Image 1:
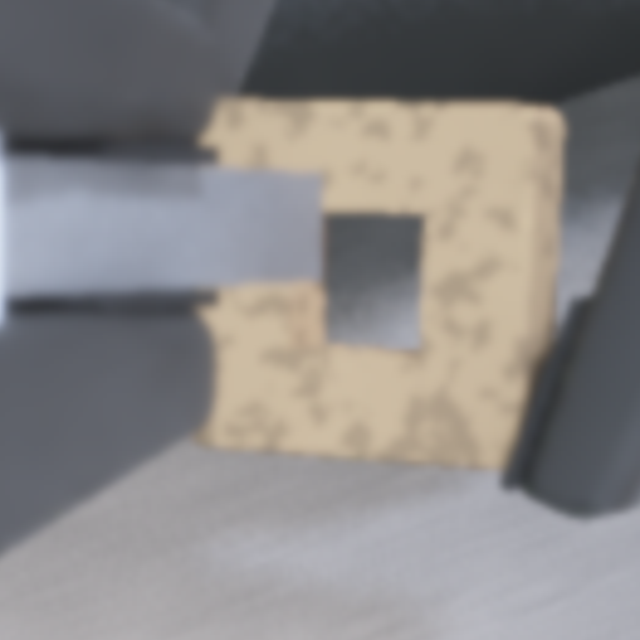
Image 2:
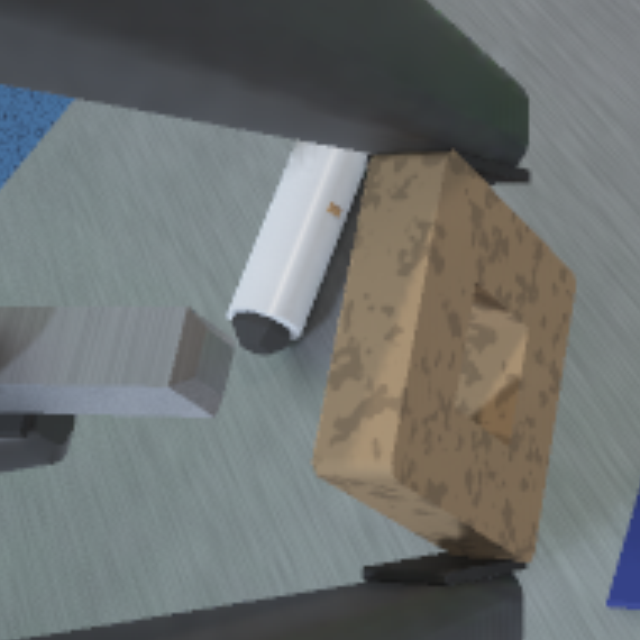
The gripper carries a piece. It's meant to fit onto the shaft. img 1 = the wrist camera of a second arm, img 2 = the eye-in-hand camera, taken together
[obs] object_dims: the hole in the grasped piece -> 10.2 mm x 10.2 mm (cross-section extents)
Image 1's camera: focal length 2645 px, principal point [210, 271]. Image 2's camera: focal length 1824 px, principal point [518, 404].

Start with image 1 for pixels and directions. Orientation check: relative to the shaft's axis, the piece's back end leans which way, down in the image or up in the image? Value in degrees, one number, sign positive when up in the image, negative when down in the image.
0
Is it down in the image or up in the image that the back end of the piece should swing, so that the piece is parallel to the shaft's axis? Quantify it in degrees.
0 deg
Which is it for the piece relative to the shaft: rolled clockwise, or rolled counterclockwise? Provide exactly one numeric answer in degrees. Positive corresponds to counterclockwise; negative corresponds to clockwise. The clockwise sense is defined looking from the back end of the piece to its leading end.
2
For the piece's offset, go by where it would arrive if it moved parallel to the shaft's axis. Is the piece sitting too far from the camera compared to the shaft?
Yes
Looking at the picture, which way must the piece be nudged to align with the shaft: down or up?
Up
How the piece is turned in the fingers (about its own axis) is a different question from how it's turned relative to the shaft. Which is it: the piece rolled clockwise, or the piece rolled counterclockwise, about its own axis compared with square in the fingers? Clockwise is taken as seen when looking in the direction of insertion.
clockwise
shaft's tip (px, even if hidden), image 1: [281, 226]
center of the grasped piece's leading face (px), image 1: [355, 281]
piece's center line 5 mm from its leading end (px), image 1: [380, 280]
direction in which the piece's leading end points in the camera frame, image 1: [-0.43, 0.01, -0.90]
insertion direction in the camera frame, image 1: [-0.43, 0.01, -0.90]
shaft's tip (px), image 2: [215, 362]
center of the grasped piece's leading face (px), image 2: [417, 365]
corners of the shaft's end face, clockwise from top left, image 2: [207, 328], [234, 348], [223, 396], [195, 377]
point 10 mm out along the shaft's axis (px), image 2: [319, 363]
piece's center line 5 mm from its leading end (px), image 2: [472, 365]
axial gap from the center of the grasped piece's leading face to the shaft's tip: 16.6 mm
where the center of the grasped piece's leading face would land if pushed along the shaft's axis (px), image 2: [244, 363]
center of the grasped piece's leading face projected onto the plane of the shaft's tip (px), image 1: [260, 285]
